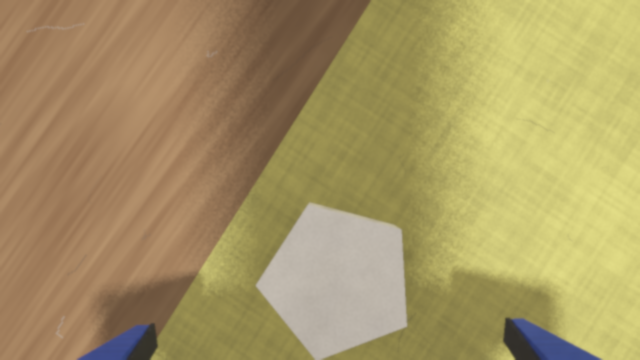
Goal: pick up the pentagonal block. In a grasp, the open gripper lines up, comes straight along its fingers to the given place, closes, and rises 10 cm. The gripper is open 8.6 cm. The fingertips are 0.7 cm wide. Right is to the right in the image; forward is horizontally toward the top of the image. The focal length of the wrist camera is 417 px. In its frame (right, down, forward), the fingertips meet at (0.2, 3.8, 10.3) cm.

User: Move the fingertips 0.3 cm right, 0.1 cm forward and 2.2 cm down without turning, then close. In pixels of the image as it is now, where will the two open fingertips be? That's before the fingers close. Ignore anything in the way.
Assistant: (195, 304) and (481, 299)

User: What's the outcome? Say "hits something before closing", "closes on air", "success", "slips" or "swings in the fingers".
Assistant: closes on air

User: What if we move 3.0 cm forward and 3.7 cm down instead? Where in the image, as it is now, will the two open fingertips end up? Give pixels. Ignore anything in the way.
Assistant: (201, 207) and (456, 201)

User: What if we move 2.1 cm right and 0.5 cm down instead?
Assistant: (244, 327) and (576, 322)
